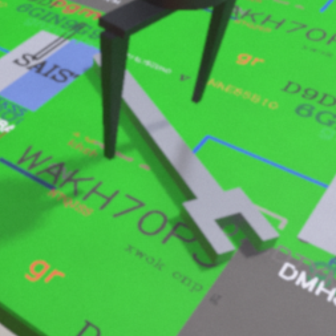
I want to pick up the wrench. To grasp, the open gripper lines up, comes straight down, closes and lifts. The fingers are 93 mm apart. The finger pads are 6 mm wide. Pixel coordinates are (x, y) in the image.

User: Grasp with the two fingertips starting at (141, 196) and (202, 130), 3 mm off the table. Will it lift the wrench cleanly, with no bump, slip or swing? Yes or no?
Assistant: No
